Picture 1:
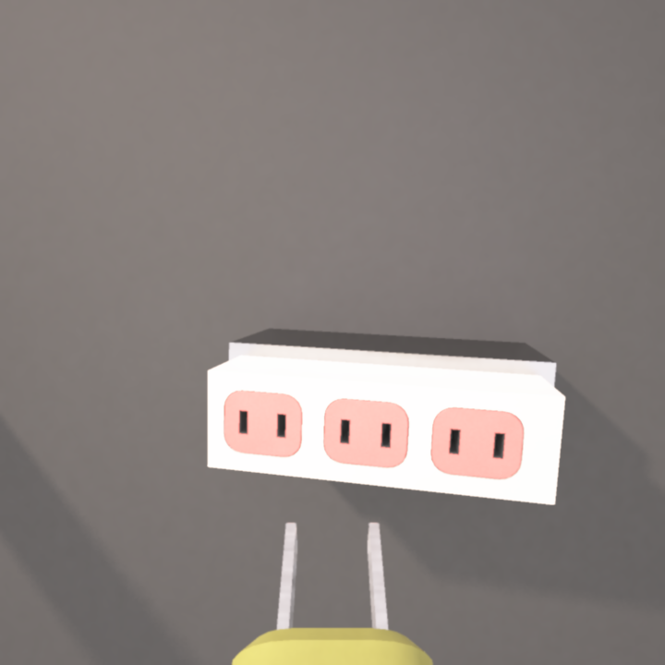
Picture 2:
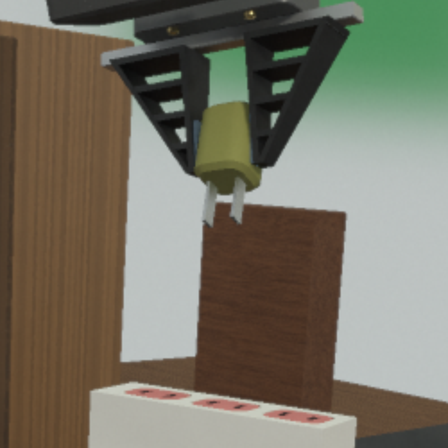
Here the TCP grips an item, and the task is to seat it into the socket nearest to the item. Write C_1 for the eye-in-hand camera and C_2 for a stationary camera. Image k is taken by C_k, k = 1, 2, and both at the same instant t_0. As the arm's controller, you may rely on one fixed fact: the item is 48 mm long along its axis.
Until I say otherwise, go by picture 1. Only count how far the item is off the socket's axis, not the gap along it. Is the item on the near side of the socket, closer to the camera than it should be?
Yes

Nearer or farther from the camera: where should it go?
farther

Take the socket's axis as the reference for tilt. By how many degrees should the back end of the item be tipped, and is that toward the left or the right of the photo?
17.0°, toward the left.

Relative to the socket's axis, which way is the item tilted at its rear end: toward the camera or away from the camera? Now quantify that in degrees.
Away, 24.9 degrees

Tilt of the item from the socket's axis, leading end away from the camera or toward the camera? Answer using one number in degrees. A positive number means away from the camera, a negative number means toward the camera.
-24.9
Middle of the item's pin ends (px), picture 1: (332,533)
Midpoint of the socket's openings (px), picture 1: (365,433)
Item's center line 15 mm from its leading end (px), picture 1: (332,636)
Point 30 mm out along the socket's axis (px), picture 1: (352,472)
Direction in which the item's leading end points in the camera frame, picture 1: [0.00, -0.57, 0.82]
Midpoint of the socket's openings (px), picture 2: (225,404)
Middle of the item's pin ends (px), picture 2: (220,222)
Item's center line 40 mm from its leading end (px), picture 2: (233,133)
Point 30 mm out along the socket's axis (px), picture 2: (230,331)
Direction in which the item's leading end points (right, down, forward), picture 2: [-0.13, 0.95, -0.28]
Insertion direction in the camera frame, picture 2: [-0.06, 0.97, 0.23]
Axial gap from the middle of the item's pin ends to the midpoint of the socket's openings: 73.4 mm
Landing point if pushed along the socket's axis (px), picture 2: (210,406)
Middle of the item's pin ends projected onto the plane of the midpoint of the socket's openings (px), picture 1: (375,407)

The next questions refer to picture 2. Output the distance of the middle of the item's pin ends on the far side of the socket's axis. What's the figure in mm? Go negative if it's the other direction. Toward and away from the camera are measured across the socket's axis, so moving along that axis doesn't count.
-6.1

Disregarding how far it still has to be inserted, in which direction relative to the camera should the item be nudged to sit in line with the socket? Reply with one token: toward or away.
away
